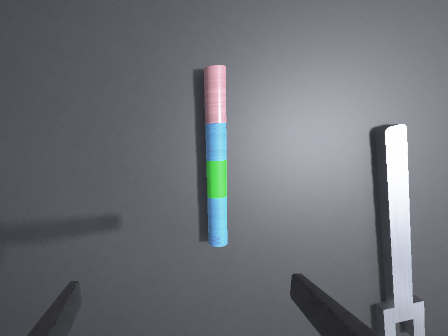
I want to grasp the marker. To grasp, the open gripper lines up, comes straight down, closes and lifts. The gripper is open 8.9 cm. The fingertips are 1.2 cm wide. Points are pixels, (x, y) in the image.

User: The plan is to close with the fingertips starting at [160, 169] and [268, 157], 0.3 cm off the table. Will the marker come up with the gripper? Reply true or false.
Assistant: true
